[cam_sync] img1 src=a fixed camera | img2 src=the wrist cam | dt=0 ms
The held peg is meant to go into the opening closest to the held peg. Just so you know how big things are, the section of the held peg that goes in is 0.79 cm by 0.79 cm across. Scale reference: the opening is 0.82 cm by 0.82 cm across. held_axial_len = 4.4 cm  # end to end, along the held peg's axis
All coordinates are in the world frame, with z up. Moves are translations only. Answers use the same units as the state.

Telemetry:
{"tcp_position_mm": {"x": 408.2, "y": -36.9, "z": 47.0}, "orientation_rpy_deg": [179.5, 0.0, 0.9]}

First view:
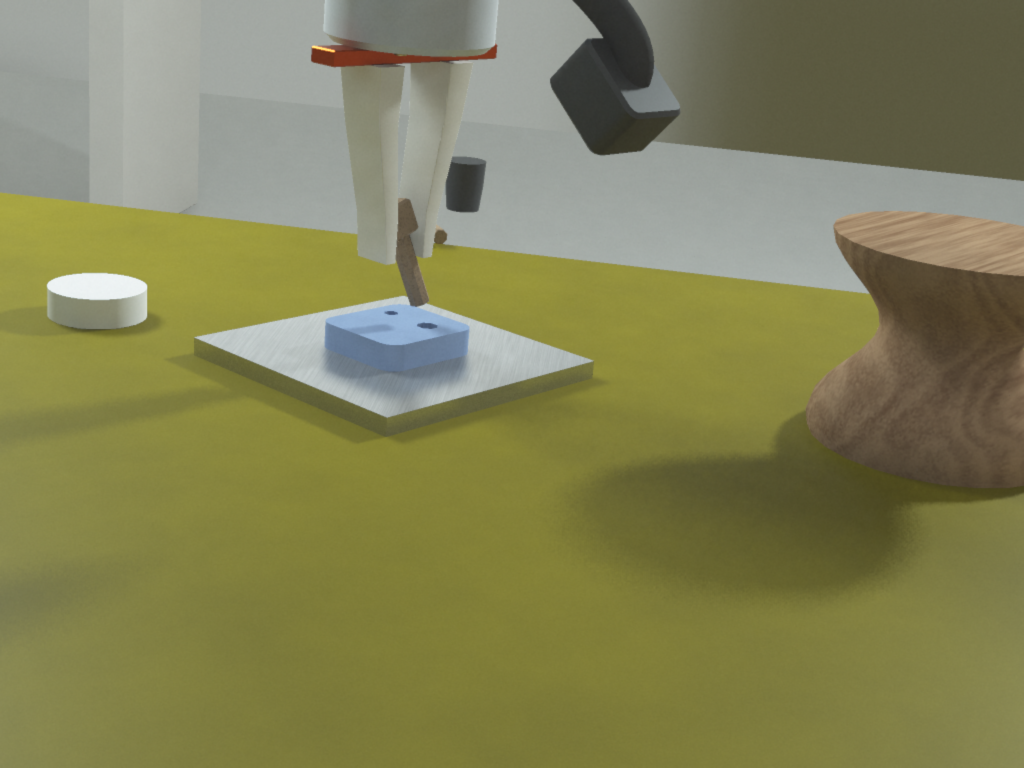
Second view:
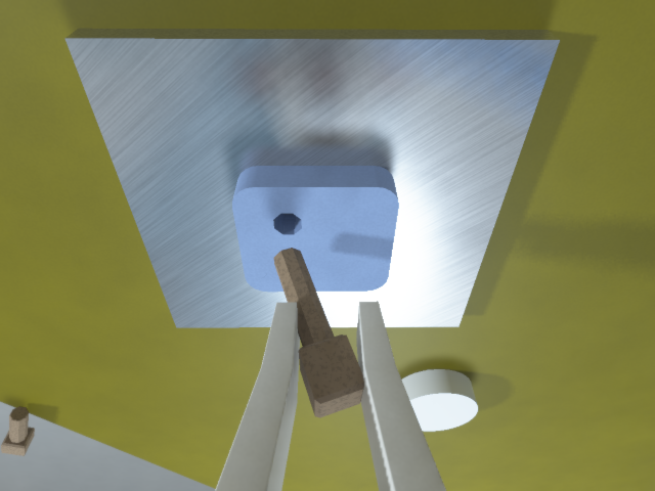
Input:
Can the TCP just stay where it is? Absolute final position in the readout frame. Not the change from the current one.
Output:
{"x": 408.2, "y": -36.9, "z": 47.0}
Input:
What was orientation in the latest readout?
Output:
[179.5, 0.0, 0.9]
